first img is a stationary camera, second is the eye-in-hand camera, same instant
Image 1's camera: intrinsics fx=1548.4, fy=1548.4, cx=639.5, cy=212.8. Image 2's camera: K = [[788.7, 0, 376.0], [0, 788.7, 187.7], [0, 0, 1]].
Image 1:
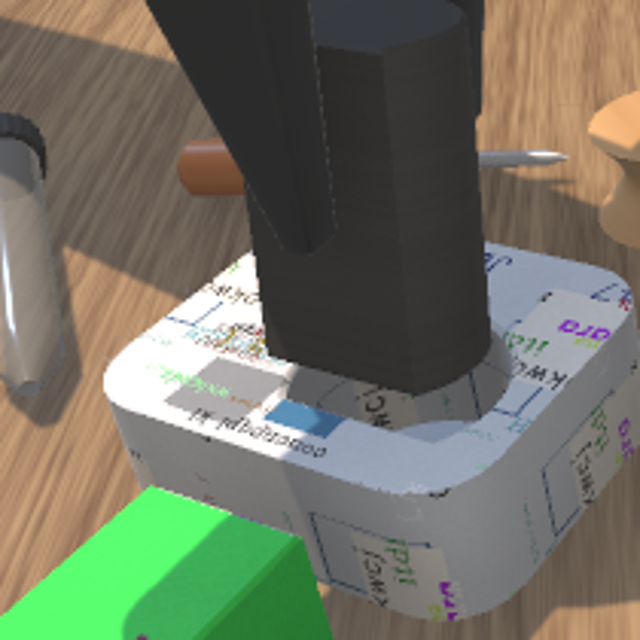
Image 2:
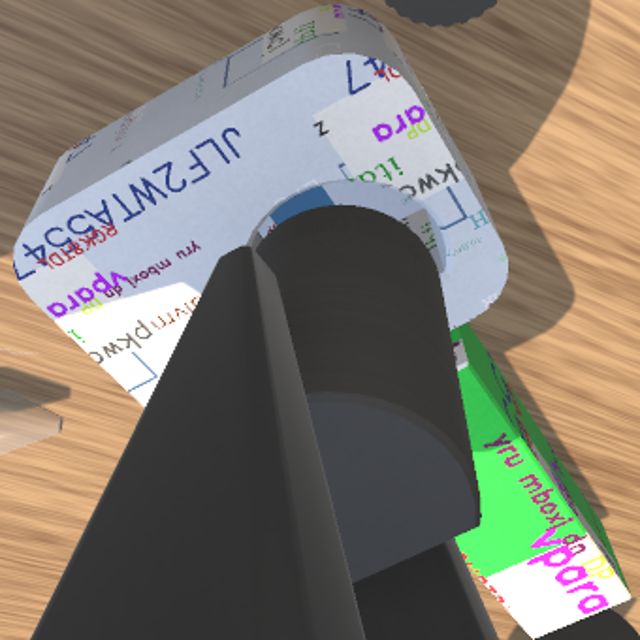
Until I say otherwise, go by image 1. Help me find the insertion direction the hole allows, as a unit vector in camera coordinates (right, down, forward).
[0.11, 0.85, 0.51]
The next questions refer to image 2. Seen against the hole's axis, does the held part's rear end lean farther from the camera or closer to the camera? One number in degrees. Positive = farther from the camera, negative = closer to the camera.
-9
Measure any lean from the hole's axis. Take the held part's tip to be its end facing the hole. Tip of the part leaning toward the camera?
No
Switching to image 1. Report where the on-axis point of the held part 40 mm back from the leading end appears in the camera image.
[351, 75]
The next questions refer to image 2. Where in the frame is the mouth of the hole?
[348, 270]
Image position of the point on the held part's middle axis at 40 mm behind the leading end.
[332, 472]
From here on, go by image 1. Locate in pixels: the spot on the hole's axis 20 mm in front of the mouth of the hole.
[369, 256]
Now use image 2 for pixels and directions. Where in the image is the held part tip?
[342, 293]
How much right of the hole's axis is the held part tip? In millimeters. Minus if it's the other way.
-1
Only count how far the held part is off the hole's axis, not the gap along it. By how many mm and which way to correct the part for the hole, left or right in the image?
1 mm right
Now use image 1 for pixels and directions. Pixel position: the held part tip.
[380, 351]
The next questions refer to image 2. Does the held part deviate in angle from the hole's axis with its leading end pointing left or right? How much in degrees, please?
Right, 5°
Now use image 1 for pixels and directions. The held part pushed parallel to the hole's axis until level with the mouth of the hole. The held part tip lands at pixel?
[386, 375]
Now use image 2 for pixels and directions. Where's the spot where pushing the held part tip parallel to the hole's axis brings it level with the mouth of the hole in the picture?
[340, 278]
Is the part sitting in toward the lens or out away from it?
out
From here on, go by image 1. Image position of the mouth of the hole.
[398, 376]
